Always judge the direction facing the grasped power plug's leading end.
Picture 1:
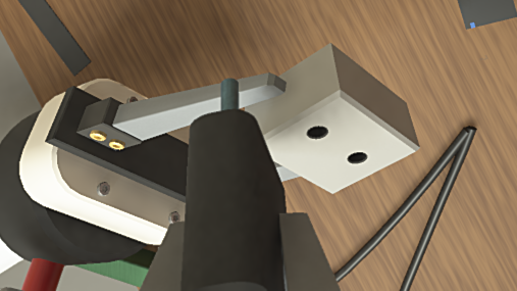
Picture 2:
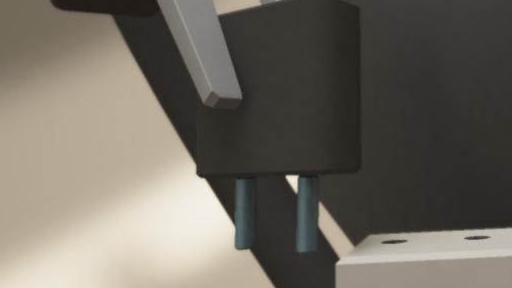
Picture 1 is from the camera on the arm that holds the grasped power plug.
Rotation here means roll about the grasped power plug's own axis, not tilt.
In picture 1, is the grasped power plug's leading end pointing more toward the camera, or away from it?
Away
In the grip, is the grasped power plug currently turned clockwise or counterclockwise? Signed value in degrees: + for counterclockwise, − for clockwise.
-12
